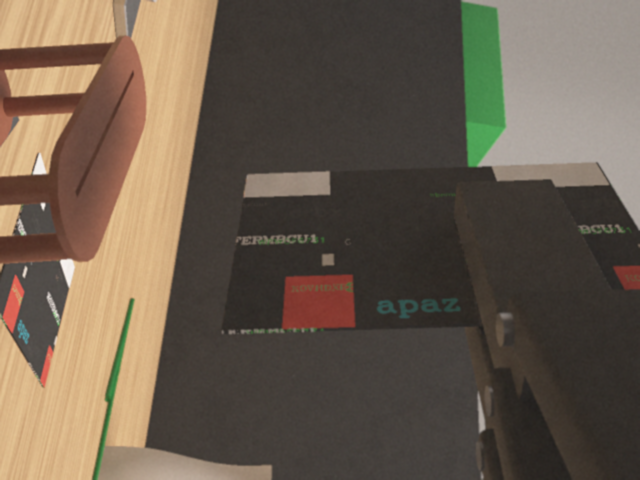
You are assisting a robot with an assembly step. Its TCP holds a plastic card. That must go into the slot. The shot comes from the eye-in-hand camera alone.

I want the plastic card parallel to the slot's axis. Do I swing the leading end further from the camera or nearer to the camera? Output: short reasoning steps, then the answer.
If it were straight, the plastic card would be seen about 83° from end-on
It's seen about 81° from end-on
Its tail end leans 83 - 81 = 2° nearer to the camera, so its leading end points further from the camera
So: nearer

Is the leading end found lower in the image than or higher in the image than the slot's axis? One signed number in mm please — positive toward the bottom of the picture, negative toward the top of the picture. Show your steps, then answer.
Leading end at (236, 242), slot at (109, 124)
Gap along the axis ≈ 24.4 mm
Pushed straight in, it lands at (123, 249)
Its miss has a component of 126.3 px toward the bottom of the picture
Scale that way ≈ 4.73 px/mm
Offset = 126.3 / 4.73 = 26.7 mm
So: +26.7

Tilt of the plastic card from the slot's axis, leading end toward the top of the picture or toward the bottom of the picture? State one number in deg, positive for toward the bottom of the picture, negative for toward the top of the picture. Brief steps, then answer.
Leading end at (236, 242)
50 mm back along its center line: (468, 235)
If it were straight, that would be at (467, 228)
The difference has a component of 5.9 px toward the bottom of the picture
At about 4.63 px/mm, that's 5.9 / 4.63 = 1.3 mm
Its tail end leans asin(1.3 / 50) = 1° that way, so its leading end points toward the top of the picture
So: -1

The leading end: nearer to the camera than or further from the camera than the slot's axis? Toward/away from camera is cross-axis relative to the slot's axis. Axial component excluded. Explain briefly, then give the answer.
Leading end at (236, 242), slot at (109, 124)
Gap along the axis ≈ 24.4 mm
Pushed straight in, it lands at (123, 249)
Its miss has a component of 2.3 px further from the camera
Scale that way ≈ 1.41 px/mm
Offset = 2.3 / 1.41 = 1.6 mm
So: further

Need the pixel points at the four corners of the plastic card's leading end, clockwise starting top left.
(246, 177), (247, 180), (222, 328), (221, 325)

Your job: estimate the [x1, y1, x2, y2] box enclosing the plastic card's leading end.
[221, 177, 247, 328]

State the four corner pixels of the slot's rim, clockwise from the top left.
(132, 71), (133, 76), (78, 194), (76, 188)

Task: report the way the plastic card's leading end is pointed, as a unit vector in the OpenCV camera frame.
[-1.00, 0.03, 0.03]
